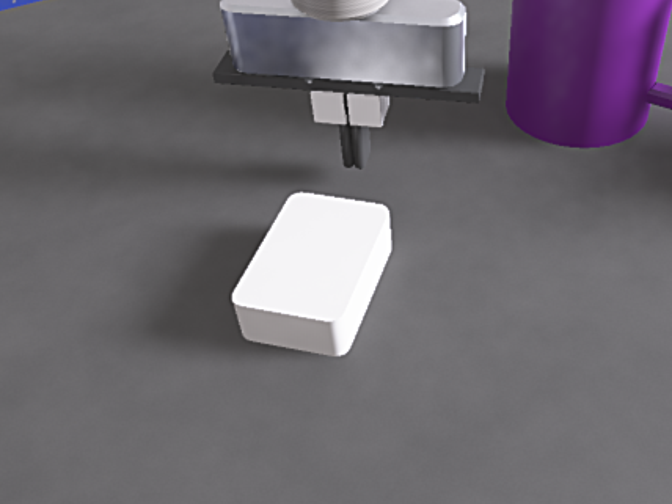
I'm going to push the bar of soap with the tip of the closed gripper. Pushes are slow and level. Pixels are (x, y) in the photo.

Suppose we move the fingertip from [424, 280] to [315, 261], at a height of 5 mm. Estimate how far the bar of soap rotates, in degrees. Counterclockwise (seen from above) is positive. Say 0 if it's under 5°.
25
